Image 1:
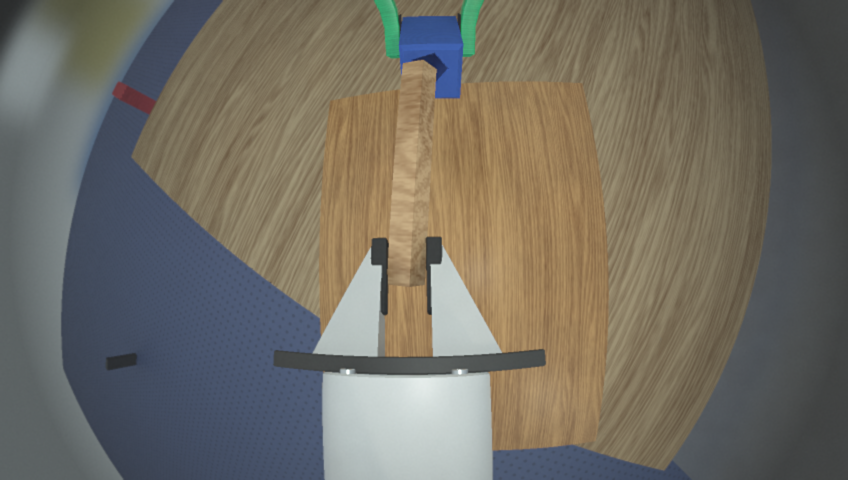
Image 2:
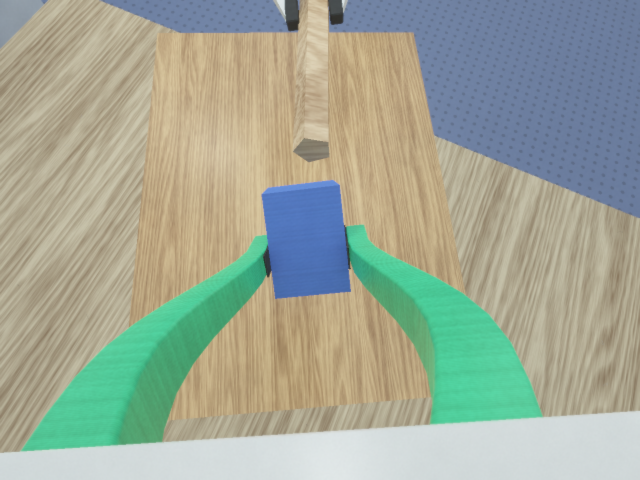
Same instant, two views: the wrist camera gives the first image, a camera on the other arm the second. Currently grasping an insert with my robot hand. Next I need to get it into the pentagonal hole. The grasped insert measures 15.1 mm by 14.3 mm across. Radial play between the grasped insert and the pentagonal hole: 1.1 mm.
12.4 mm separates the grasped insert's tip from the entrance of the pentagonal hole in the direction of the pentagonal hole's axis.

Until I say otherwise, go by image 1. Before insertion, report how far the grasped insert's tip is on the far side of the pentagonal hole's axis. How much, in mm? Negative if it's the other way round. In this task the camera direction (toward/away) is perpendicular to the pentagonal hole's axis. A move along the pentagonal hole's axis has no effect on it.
-7.5
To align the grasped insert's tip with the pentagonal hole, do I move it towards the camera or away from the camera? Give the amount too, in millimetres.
7.5 mm away
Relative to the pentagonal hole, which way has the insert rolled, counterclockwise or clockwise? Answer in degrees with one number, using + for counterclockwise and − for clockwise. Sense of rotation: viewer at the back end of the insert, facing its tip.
0
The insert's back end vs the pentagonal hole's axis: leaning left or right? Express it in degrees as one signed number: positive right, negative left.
-4
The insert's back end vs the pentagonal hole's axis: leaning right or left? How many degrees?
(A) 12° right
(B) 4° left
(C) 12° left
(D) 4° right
B
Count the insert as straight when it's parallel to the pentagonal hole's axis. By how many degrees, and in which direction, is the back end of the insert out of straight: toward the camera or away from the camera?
29°, away from the camera
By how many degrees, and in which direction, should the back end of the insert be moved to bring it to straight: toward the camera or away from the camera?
29°, toward the camera
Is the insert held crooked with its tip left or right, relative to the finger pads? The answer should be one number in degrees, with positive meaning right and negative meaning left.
4
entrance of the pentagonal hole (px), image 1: (428, 69)
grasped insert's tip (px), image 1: (418, 68)
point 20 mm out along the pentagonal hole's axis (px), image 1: (429, 91)
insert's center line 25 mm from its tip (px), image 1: (414, 119)
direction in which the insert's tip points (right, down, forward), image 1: [0.05, -1.00, 0.01]
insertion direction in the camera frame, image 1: [-0.02, -0.87, 0.49]
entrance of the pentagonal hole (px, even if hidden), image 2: (306, 184)
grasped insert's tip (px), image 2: (312, 150)
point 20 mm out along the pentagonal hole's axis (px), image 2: (300, 136)
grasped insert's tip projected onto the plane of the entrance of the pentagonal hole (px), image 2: (316, 182)
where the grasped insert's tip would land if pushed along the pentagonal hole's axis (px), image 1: (418, 56)
